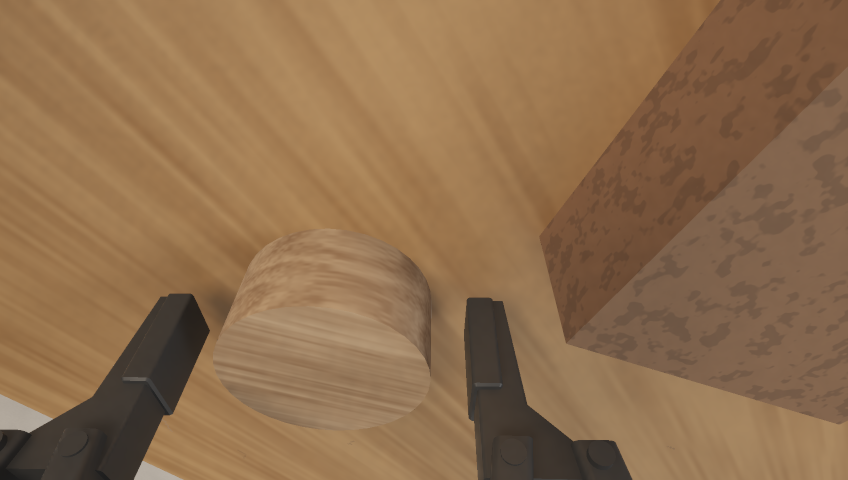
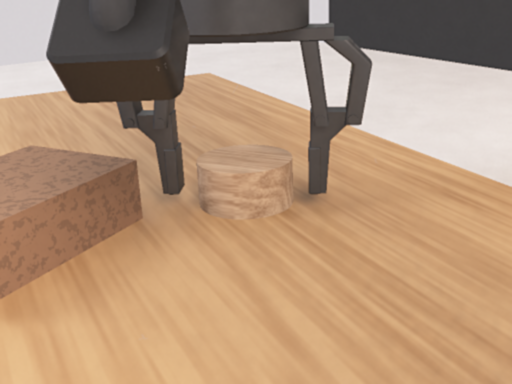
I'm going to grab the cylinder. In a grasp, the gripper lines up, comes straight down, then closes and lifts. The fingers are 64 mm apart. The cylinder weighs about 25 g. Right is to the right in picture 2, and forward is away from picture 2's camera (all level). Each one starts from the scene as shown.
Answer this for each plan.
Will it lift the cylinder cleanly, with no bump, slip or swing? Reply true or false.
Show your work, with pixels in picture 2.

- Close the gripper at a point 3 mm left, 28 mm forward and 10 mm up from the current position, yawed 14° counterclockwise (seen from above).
Open fingertips: (178, 159) and (297, 149)
Their height above the table: 17 mm
Way in: clear.
The fingers overlap it by 6 mm from their tips.
They only catch its edge, so the first finger pushes it aside.
Answer: false

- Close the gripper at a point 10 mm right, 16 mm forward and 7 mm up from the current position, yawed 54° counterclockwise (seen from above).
Open fingertips: (220, 182) and (301, 150)
Their height above the table: 14 mm
Way in: a finger hits the cylinder at (228, 169).
Answer: false

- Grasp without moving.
Open fingertips: (182, 190) and (309, 189)
Their height above the table: 7 mm
Way in: clear.
The fingers overlap it by 16 mm from their tips.
Width at the pads: 47 mm
Once gripped, the pads press on it head-on.
Weight: about 25 g
Center of mass: (245, 180), 3 mm horizontally from the middle of where it's gripped
The pads can hold that.
Answer: true

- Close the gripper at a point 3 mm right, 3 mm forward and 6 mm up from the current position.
Open fingertips: (188, 176) and (315, 175)
Their height above the table: 14 mm
Way in: clear.
The fingers overlap it by 9 mm from their tips.
Width at the pads: 47 mm
Once gripped, the pads press on it head-on.
Weight: about 25 g
Center of mass: (245, 180), 0 mm horizontally from the middle of where it's gripped
The pads can hold that.
Answer: true

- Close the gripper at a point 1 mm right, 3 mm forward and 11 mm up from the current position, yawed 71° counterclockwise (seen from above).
Open fingertips: (214, 187) and (271, 148)
Their height above the table: 19 mm
Way in: clear.
The fingers overlap it by 4 mm from their tips.
Width at the pads: 47 mm
Once gripped, the pads press on it head-on.
Weight: about 25 g
Center of mass: (245, 180), 1 mm horizontally from the middle of where it's gripped
The pads can hold that.
Answer: true

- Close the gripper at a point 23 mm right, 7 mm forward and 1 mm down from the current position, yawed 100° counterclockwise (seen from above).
Open fingertips: (283, 166) and (298, 207)
Their height above the table: 7 mm
Way in: clear.
The fingers overlap it by 17 mm from their tips.
They meet a corner or a slope.
That's too steep for friction to hold.
Answer: false

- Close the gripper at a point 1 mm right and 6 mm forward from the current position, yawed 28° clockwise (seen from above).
Open fingertips: (199, 175) and (302, 195)
Their height above the table: 8 mm
Way in: clear.
The fingers overlap it by 15 mm from their tips.
Width at the pads: 47 mm
Once gripped, the pads press on it head-on.
Weight: about 25 g
Center of mass: (245, 180), 3 mm horizontally from the middle of where it's gripped
The pads can hold that.
Answer: true

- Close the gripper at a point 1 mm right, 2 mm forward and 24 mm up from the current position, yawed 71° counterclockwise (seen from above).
Open fingertips: (213, 160) and (271, 125)
Their height above the table: 32 mm
Way in: clear.
Between the pads: nothing. They close 9 mm short of it.
Answer: false
